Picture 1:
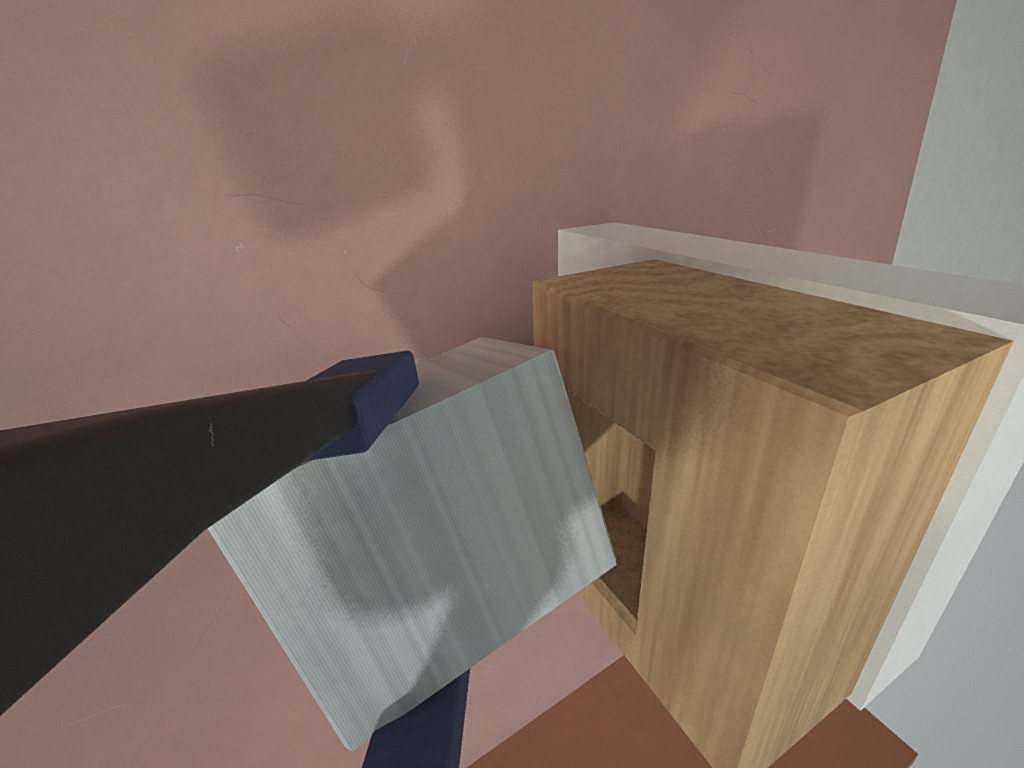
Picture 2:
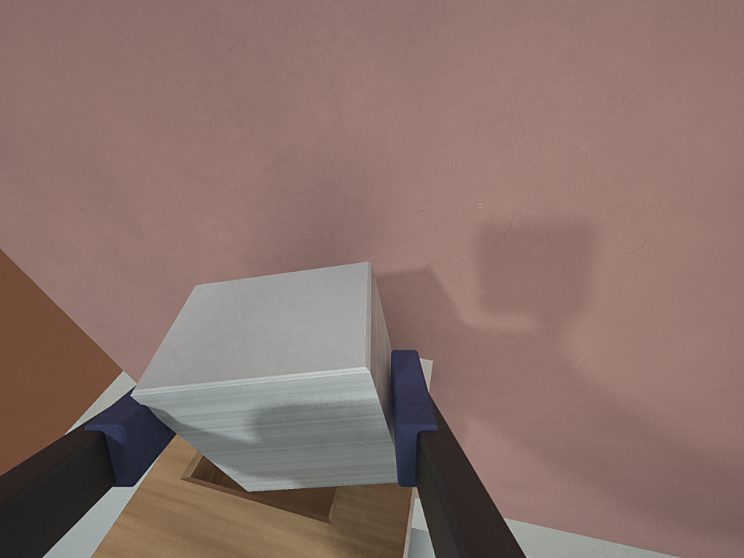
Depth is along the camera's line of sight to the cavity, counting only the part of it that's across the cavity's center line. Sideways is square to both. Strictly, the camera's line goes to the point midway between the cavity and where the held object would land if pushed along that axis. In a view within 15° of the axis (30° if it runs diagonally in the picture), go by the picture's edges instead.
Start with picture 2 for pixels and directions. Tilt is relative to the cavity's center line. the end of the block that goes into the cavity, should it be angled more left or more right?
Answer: left
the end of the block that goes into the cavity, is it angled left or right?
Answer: right
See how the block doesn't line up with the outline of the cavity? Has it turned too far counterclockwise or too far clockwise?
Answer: counterclockwise
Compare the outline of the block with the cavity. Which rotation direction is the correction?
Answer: Clockwise
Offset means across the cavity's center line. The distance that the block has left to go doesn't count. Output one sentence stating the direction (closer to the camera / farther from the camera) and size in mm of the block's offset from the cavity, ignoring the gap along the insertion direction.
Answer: The block is 10.6 mm closer to the camera.
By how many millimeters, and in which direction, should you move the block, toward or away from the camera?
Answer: 10.6 mm away from the camera
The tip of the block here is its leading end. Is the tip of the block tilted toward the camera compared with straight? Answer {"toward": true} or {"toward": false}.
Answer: {"toward": true}
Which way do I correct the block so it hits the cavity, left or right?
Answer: left
